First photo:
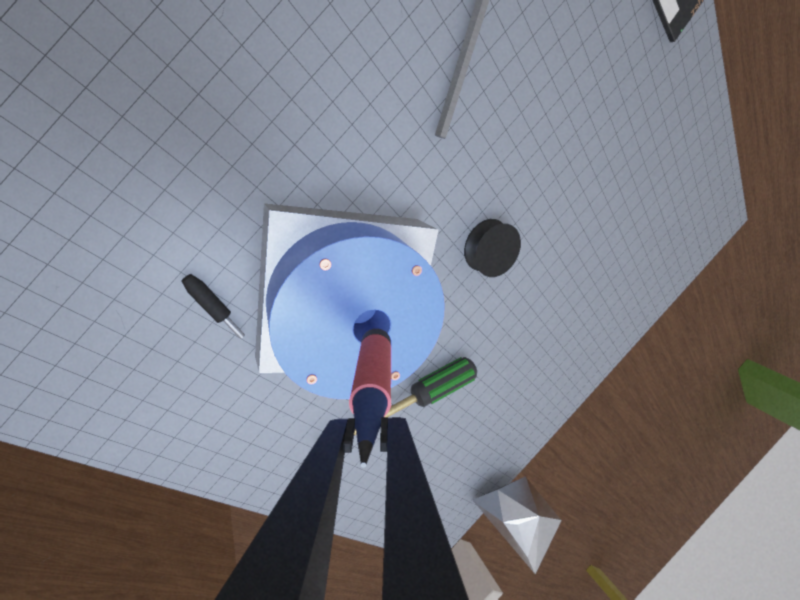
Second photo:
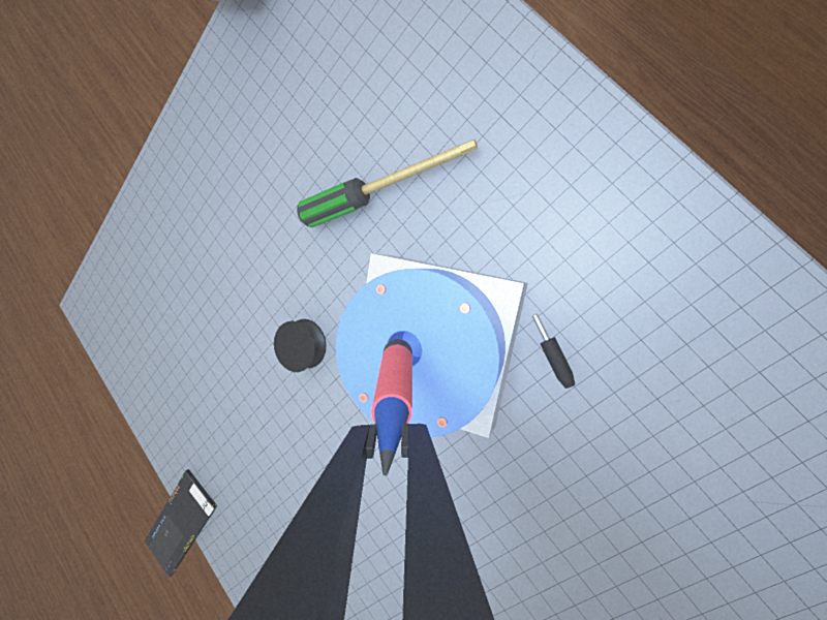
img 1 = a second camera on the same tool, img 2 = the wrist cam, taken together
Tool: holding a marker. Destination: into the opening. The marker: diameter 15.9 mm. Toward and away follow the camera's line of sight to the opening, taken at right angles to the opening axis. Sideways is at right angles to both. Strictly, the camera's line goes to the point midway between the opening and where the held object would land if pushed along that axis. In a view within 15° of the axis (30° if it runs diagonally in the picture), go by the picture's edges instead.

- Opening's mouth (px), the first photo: (372, 327)
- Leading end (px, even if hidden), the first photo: (376, 341)
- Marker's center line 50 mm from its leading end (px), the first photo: (371, 387)
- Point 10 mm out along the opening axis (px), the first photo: (377, 336)
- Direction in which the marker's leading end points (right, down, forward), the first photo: [-0.02, -0.27, 0.96]
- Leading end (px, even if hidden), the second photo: (397, 352)
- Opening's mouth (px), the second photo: (403, 349)
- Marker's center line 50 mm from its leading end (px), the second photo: (393, 396)
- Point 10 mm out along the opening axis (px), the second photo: (397, 353)
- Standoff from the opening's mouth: 13.1 mm
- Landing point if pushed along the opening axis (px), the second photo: (406, 347)
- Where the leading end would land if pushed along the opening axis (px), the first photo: (369, 330)

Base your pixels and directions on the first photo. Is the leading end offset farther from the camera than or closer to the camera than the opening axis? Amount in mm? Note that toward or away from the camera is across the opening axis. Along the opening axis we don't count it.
Farther, 0.7 mm

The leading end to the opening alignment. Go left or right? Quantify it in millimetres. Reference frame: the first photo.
Right, 2.1 mm

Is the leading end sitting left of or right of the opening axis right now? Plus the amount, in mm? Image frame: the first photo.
Left, 2.1 mm

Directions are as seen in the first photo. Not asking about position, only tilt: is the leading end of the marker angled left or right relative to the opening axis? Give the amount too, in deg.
Right, 13 deg

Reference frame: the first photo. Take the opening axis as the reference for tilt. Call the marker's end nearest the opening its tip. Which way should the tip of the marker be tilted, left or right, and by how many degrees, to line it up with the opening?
Left, 13 degrees

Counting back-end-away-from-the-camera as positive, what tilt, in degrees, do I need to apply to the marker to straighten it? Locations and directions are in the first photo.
17 degrees

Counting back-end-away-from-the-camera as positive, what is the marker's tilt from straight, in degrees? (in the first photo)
-17 degrees
